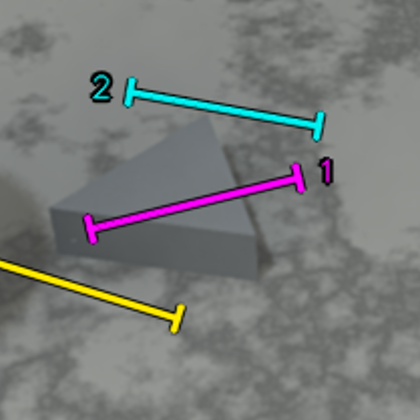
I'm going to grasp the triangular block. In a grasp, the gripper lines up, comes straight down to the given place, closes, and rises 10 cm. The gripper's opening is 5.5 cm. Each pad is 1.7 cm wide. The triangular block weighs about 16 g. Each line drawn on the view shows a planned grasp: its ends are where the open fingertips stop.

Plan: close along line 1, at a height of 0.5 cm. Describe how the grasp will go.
A finger hits the triangular block on the way in.
